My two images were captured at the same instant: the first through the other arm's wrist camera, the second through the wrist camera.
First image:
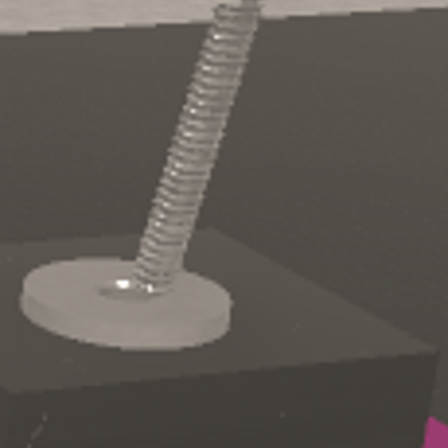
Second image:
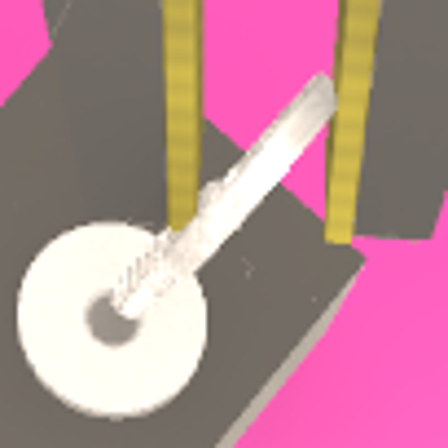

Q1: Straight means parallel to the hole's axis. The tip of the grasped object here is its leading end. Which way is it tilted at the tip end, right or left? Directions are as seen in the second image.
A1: left
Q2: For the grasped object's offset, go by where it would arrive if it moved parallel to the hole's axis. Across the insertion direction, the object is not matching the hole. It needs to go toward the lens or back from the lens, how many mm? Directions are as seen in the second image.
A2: Toward the lens, 2.0 mm.
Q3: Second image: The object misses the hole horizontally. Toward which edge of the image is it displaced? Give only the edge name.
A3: right
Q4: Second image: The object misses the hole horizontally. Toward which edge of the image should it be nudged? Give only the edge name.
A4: left
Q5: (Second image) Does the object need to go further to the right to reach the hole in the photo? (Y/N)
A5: N
